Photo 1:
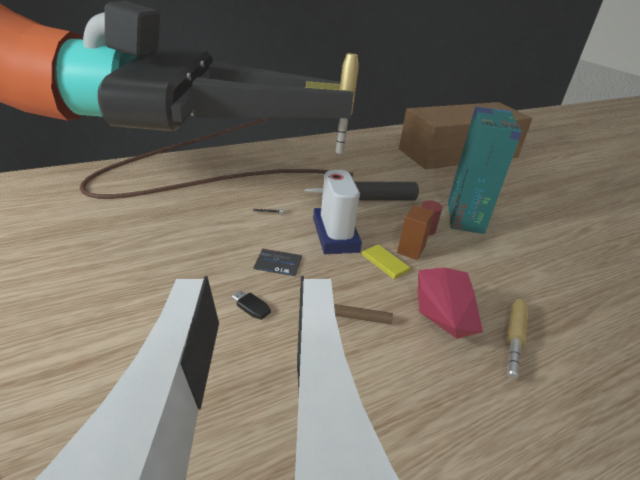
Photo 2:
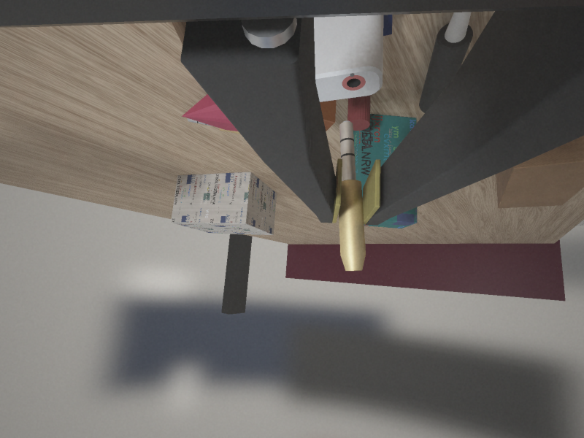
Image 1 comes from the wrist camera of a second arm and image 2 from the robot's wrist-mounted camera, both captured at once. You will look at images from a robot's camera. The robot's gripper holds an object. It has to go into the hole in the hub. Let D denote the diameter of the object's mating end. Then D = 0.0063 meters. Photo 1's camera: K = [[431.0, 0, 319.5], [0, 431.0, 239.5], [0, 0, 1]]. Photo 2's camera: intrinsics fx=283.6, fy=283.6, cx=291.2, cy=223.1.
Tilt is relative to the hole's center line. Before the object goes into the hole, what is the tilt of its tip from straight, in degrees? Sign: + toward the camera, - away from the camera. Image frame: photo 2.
+2°

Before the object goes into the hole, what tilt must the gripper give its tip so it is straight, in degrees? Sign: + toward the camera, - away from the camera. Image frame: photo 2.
-2°

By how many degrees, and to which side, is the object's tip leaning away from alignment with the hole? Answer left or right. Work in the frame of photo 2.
5 degrees, left

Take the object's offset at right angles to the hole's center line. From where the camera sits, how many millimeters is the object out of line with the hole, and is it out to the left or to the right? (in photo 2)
2.9 mm, to the left
